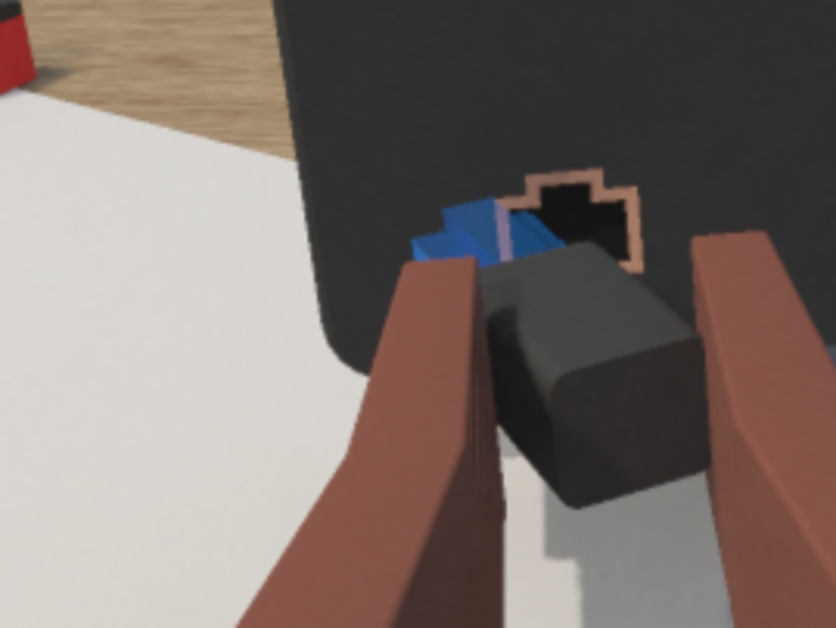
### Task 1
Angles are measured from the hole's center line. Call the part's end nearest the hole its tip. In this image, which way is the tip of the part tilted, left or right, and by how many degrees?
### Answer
Left, 21 degrees

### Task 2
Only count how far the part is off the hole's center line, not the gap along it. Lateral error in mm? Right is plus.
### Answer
-9.4 mm

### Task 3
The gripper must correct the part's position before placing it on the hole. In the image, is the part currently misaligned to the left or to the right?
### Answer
To the left

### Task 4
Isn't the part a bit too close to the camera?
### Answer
Yes

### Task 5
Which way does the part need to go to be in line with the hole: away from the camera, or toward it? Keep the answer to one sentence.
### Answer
It needs to go away from the camera.

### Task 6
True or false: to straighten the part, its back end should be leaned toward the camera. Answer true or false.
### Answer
false
